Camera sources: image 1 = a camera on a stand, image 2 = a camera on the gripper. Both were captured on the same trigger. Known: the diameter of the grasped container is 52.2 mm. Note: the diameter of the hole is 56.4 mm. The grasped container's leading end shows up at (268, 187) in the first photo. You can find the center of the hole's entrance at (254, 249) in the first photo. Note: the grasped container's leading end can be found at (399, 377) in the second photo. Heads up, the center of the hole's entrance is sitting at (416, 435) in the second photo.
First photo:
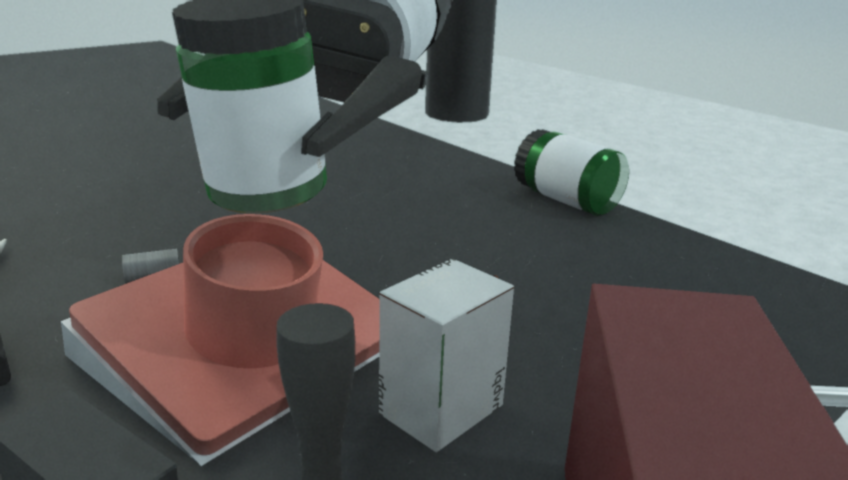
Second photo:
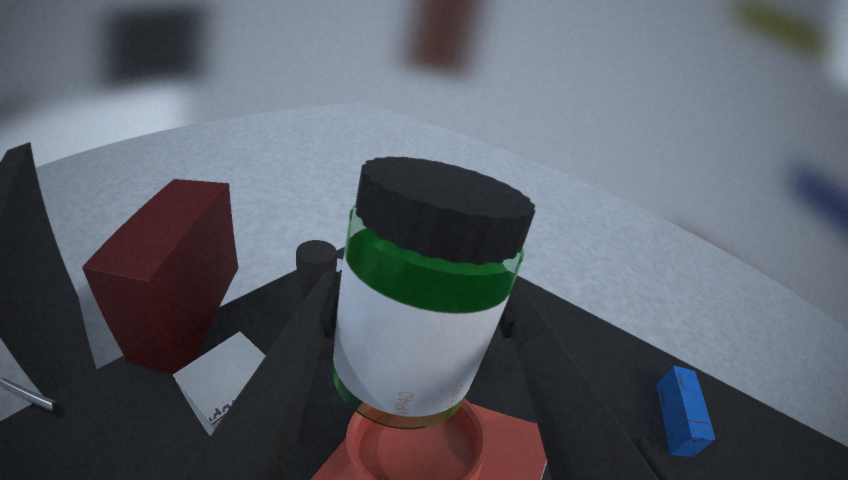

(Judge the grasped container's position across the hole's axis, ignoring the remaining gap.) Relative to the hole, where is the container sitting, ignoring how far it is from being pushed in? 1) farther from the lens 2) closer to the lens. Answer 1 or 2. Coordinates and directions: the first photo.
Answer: 2
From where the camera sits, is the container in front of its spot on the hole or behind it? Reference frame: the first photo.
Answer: in front
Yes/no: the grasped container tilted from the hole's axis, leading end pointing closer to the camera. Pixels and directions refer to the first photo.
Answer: Yes
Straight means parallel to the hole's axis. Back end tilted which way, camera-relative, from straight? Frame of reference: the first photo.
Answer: Away from the camera.
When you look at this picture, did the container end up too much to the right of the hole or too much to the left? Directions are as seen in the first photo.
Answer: right
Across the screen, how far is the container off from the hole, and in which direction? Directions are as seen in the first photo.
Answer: 4.2 mm to the right
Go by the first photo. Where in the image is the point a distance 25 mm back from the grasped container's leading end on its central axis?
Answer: (259, 134)
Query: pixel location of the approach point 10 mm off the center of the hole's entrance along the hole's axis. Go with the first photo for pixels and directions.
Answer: (255, 231)
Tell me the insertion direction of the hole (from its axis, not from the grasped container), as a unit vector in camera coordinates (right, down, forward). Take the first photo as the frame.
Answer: [-0.17, 0.83, 0.52]
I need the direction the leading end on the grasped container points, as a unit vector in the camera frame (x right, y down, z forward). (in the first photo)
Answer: [0.03, 0.86, 0.51]
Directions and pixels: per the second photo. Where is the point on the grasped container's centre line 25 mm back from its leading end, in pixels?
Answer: (412, 329)
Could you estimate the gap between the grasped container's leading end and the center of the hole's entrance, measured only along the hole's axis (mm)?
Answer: 37.5
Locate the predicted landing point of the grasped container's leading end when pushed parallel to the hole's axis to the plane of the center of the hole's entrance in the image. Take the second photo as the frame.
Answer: (403, 427)
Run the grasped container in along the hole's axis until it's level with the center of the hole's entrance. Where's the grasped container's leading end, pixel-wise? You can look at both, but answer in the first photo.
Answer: (263, 257)
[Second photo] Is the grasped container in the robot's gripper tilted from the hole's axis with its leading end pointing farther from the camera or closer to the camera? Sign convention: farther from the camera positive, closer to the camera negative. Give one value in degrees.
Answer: -1
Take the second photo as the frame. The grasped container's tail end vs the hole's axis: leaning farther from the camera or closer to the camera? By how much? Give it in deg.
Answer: 1° farther
